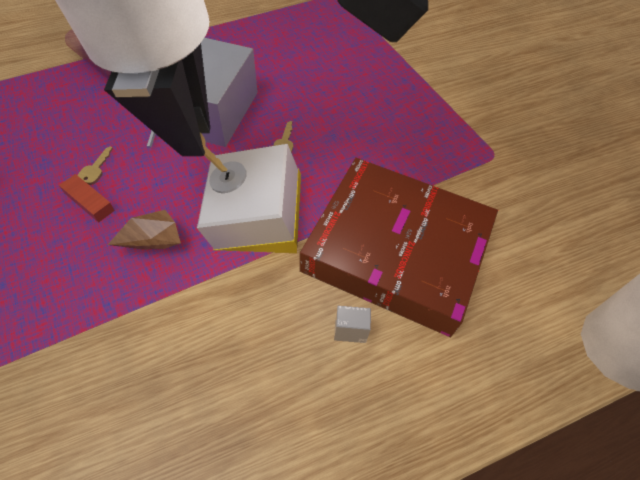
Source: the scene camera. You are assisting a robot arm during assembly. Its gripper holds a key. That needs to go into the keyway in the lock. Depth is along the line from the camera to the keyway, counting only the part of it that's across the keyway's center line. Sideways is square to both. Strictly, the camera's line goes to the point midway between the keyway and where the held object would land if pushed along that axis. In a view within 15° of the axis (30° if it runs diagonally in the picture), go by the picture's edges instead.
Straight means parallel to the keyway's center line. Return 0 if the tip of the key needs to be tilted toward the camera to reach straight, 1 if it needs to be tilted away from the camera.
1
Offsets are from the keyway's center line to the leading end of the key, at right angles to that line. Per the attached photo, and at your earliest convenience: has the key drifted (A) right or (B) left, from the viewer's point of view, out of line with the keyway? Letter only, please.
A
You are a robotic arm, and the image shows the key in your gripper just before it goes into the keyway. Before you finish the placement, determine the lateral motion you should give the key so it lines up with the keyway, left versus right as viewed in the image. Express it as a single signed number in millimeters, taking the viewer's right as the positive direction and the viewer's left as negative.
-1.4 mm
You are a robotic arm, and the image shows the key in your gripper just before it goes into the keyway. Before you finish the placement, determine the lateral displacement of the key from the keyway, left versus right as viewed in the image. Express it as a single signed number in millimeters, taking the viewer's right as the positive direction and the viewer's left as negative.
+1.4 mm
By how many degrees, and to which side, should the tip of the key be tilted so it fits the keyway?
13° to the left
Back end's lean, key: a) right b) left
b
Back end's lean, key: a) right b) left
b
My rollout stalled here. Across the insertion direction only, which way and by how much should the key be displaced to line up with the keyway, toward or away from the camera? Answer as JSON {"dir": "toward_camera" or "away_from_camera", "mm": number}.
{"dir": "toward_camera", "mm": 3.3}
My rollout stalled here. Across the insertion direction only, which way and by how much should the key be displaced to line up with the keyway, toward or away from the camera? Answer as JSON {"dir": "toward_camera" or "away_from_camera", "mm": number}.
{"dir": "toward_camera", "mm": 3.3}
